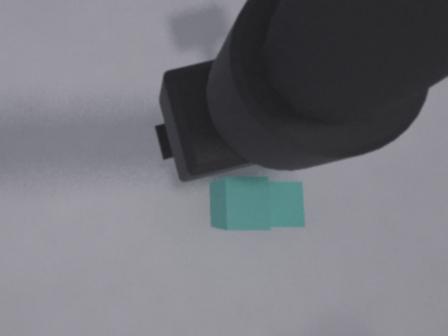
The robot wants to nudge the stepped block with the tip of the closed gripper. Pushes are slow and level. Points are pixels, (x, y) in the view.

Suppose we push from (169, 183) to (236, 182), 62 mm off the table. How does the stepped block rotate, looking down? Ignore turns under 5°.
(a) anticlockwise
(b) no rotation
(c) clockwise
c
